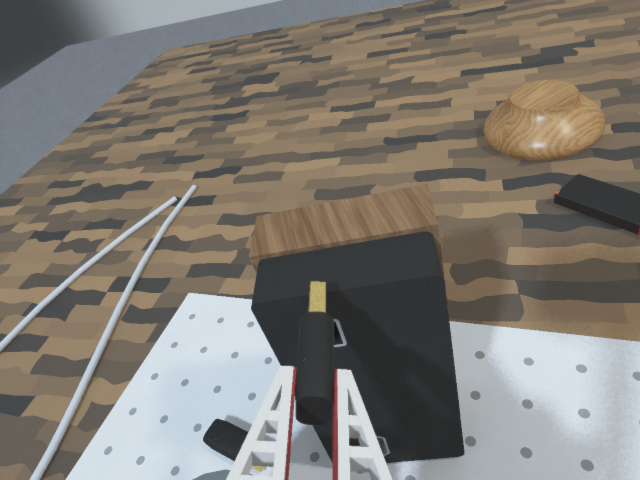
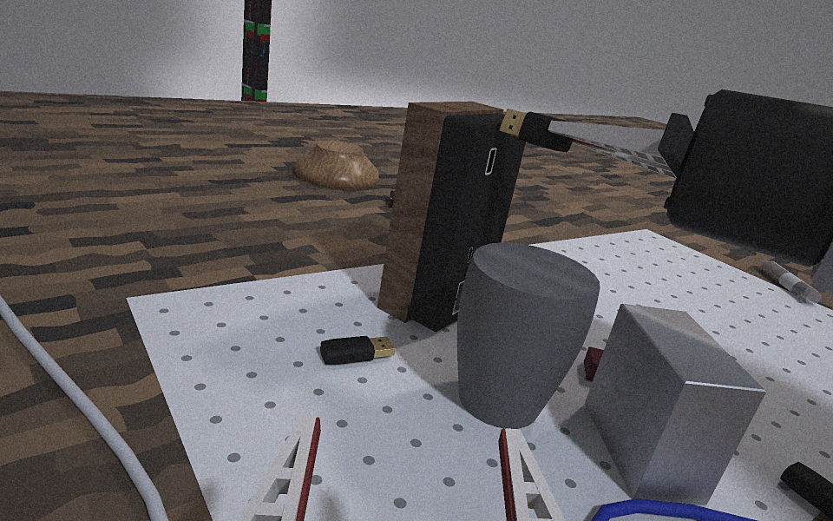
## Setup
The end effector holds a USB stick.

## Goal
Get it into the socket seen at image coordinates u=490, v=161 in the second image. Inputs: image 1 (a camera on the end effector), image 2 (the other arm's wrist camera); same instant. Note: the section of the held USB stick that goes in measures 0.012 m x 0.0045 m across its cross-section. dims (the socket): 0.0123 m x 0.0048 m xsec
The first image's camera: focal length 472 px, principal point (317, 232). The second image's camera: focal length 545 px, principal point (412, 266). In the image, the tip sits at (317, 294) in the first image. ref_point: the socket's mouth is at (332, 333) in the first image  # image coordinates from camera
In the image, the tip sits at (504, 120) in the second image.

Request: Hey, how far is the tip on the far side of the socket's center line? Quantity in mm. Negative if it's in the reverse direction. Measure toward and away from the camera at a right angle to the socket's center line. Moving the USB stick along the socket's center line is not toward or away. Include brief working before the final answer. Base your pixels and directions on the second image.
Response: The second image: tip at (504, 120), socket at (490, 161)
The first image: tip at (317, 294), socket at (332, 333)
Let g be the gap along the axis, d the offset away from the second image's camera, and s the offset downward in the second image
s ≈ -21.8 mm
In the second image it looks 0.0 mm out along the axis: 0.89 g + 0.45 d + 0.02 s = 0.0
In the first image it looks -4.5 mm across the axis (right is positive): 1.0 d + 0.03 s = -4.5
Solving: g = 2.4 mm, d = -3.8 mm
Answer: -3.8

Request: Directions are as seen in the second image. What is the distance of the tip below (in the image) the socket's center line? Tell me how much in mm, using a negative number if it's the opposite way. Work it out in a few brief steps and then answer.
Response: Tip at (504, 120), socket at (490, 161)
Gap along the axis ≈ 2.3 mm
Pushed straight in, it lands at (500, 119)
Its miss has a component of 42.9 px up in the image
Scale that way ≈ 1.97 px/mm
Offset = 42.9 / 1.97 = 21.8 mm
Answer: -21.8

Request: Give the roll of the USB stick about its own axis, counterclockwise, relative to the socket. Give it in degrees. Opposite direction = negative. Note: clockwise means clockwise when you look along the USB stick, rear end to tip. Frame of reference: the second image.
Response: -18
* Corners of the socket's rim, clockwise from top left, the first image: (320, 323), (335, 321), (343, 343), (329, 345)
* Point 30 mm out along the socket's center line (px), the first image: (332, 420)
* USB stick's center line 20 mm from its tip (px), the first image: (315, 351)
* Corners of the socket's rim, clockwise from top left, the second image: (491, 150), (495, 149), (490, 172), (486, 173)
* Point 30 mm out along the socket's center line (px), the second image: (541, 177)
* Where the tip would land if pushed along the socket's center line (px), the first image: (317, 289)
